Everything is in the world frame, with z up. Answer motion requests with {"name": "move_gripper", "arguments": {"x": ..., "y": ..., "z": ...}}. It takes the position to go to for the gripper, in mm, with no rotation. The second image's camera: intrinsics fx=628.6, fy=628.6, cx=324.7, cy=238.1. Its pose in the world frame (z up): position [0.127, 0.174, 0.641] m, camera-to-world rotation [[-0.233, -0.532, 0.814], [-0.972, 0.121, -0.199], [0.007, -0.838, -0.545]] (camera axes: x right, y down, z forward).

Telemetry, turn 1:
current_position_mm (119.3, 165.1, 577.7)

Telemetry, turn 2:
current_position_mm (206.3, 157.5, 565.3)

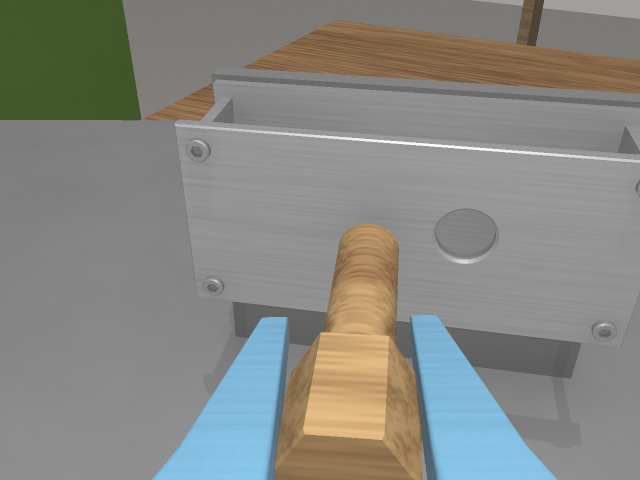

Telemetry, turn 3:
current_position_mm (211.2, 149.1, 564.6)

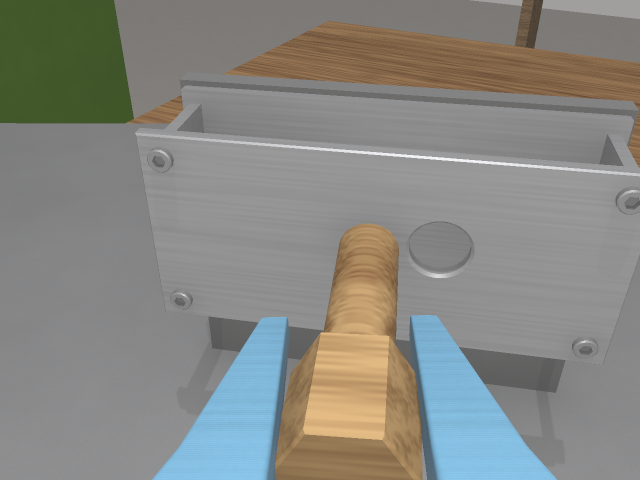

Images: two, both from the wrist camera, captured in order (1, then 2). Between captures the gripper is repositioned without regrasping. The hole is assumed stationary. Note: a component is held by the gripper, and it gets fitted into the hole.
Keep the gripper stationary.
{"name": "move_gripper", "arguments": {"x": 211.2, "y": 149.1, "z": 564.6}}
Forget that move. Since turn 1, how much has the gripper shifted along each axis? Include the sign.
(91.9, -16.0, -13.1)
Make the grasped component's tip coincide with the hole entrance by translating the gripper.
{"name": "move_gripper", "arguments": {"x": 205.5, "y": 134.5, "z": 565.8}}
